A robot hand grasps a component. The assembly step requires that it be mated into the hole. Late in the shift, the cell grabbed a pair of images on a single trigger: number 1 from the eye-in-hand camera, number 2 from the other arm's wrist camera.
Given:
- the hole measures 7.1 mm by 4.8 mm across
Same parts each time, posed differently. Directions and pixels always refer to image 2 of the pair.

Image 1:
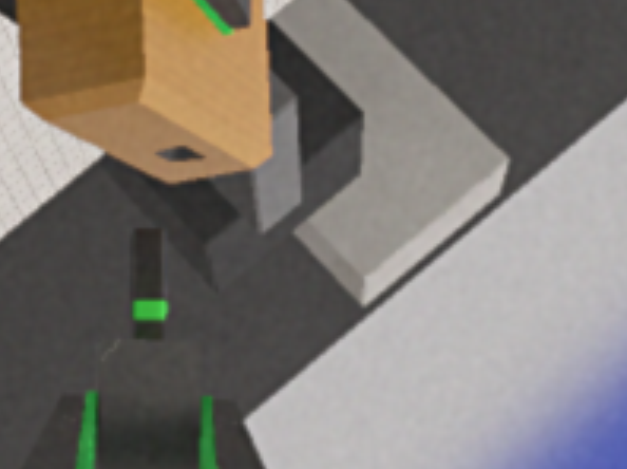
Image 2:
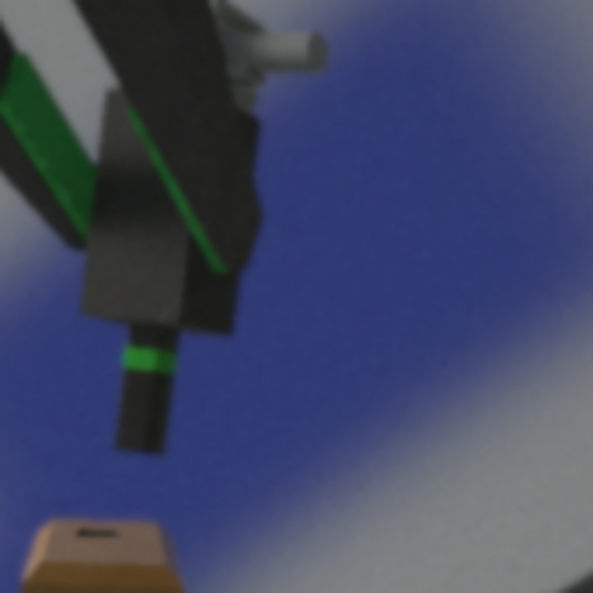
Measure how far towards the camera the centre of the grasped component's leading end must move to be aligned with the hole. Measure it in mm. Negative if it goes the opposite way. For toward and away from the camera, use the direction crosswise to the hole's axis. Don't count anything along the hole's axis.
0

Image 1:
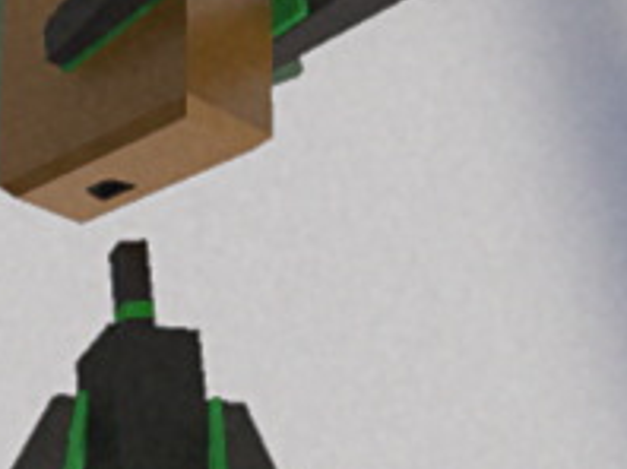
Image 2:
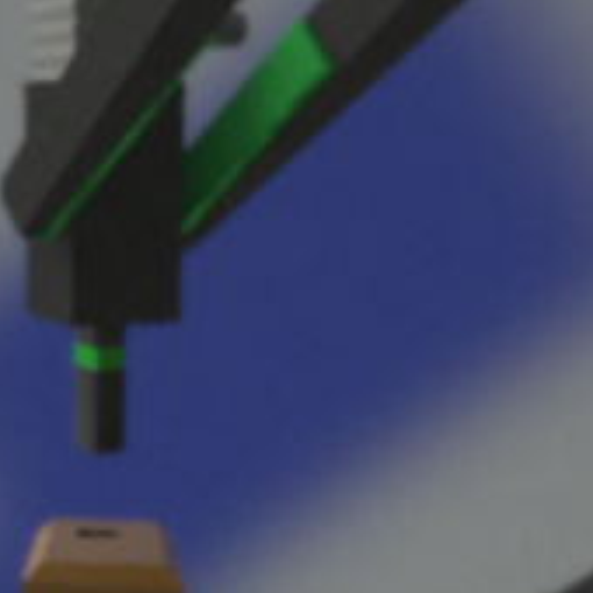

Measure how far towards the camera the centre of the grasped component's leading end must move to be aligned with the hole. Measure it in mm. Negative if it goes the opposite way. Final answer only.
-4

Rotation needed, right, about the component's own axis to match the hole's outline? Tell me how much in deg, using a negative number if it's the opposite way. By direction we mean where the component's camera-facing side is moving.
-23.0
